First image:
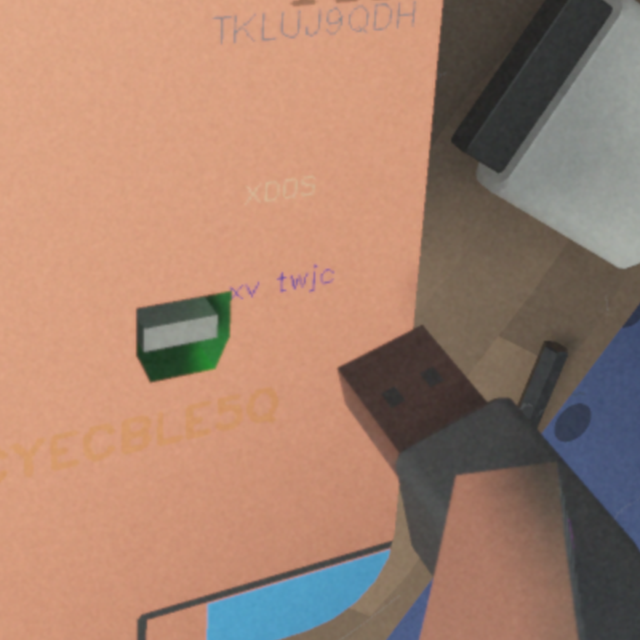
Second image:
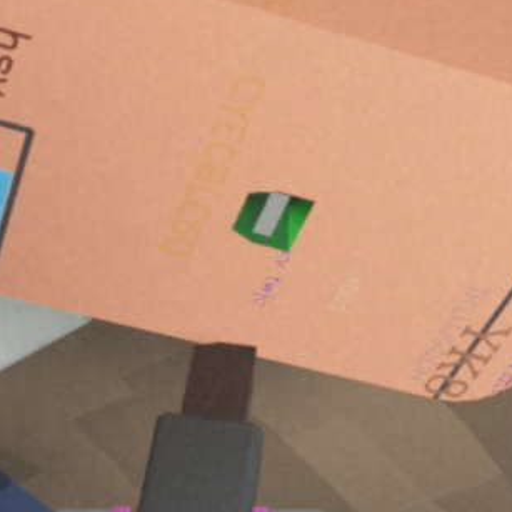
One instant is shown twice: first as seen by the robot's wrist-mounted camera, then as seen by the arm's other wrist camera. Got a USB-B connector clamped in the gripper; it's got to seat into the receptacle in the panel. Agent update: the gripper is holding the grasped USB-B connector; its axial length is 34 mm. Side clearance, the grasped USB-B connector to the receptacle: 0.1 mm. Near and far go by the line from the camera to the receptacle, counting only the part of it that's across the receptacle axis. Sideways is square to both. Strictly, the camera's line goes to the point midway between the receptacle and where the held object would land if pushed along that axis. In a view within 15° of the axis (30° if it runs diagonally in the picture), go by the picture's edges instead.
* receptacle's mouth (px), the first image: (184, 338)
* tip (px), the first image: (384, 374)
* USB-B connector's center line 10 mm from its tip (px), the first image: (445, 452)
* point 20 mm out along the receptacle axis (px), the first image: (273, 476)
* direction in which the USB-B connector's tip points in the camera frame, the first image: [-0.51, -0.46, 0.72]
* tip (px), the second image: (224, 363)
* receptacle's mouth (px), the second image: (271, 219)
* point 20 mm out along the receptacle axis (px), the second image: (272, 352)
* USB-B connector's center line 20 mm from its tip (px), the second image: (199, 501)
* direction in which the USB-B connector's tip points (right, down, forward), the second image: [0.16, -0.83, 0.53]
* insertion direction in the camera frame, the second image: [0.04, -0.83, 0.55]
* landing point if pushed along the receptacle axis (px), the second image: (225, 299)
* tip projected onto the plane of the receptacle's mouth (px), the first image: (334, 314)
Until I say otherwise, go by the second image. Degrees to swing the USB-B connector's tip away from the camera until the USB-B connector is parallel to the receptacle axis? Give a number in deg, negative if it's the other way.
0
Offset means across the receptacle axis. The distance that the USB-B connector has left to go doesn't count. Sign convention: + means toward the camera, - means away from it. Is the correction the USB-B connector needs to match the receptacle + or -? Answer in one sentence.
The correction is +.
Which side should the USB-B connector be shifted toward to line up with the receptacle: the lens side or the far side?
the lens side
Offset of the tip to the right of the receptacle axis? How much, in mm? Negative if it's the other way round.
-5.3
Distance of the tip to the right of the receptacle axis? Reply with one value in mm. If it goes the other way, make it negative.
-5.3
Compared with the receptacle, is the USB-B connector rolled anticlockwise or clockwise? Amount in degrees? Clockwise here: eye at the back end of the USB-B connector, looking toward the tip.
anticlockwise, 17°
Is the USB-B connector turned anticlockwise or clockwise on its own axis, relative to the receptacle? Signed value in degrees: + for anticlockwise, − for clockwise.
17
